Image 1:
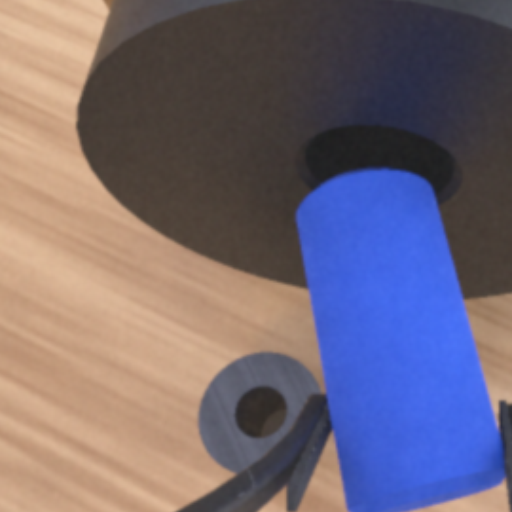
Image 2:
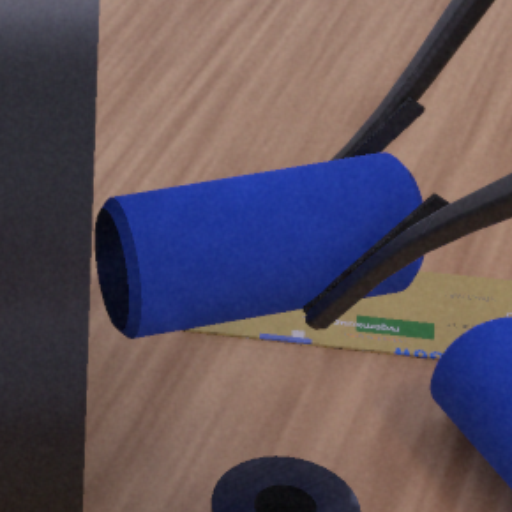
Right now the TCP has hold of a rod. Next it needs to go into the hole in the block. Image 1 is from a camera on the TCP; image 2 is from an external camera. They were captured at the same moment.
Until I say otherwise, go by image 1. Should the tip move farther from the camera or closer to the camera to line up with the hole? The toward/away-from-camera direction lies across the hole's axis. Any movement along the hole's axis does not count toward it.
Closer
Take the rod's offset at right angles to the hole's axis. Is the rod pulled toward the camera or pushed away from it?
pushed
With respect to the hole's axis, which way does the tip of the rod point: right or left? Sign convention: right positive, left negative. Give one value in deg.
-16.4
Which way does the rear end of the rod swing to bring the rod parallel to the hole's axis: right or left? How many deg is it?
16.4 deg left
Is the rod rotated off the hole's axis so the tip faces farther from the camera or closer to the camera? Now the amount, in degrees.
2.6 deg farther
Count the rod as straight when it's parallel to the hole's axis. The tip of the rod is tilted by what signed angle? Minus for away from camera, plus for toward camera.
-2.6°
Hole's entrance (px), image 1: (379, 174)
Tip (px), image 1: (364, 201)
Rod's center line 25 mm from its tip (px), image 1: (388, 307)
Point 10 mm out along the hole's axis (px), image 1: (374, 216)
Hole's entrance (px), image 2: (91, 243)
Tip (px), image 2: (111, 270)
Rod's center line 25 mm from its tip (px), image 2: (225, 250)
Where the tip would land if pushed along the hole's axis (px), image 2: (90, 269)
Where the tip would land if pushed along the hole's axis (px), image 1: (366, 184)
